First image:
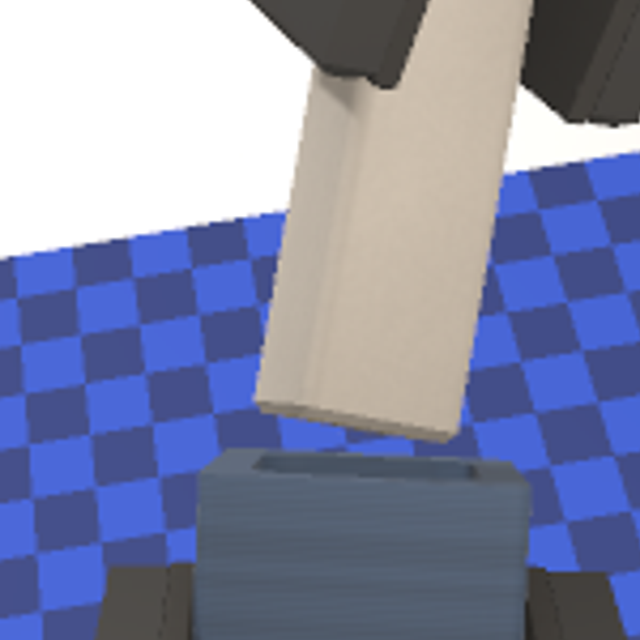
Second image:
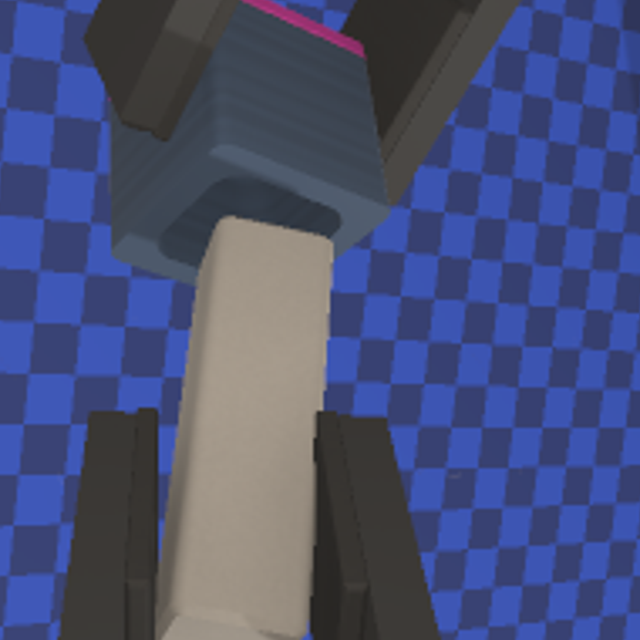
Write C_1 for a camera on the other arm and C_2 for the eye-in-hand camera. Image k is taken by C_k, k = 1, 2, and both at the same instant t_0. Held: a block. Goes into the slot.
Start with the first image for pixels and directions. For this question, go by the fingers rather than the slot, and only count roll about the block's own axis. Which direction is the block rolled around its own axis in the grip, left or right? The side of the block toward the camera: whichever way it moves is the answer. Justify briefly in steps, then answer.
Across its leading end, its midline runs from (282, 415) to (418, 440)
Square in the fingers, that would run from (287, 415) to (411, 439)
So it's rolled about 11° left
So: left

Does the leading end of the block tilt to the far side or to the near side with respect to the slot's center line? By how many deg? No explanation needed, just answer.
5° to the near side

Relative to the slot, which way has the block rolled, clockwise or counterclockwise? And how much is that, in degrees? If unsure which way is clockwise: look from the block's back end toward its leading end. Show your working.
Across its leading end, its midline runs from (282, 415) to (418, 440)
Matched to the slot, that would run from (278, 415) to (424, 440)
So it's rolled about 22° counterclockwise
So: 22° counterclockwise

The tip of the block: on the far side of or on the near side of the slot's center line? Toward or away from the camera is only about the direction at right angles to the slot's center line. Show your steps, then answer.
The first image: leading end at (351, 427), slot at (366, 466)
The second image: leading end at (264, 254), slot at (248, 233)
Let g be the gap along the axis, d the offset away from the first image's camera, and s the offset to the right in the first image
s ≈ -1.4 mm
In the first image it looks 3.2 mm out along the axis: 1.0 g + 0.09 d = 3.2
In the second image it looks 1.8 mm across the axis (right is positive): -0.61 d - 0.8 s = 1.8
Solving: g = 3.3 mm, d = -1.1 mm
So: near side
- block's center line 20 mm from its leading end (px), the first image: (392, 194)
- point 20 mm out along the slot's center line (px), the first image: (376, 229)
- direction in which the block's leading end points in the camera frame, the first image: [-0.17, 0.98, -0.01]
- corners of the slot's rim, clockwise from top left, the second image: (144, 250), (229, 167), (355, 217), (264, 291)
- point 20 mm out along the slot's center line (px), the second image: (260, 372)
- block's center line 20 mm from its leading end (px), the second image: (250, 396)
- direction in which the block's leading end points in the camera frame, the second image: [0.13, -0.82, 0.56]
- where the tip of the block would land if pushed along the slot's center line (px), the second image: (262, 232)
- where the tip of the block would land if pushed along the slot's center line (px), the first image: (349, 466)
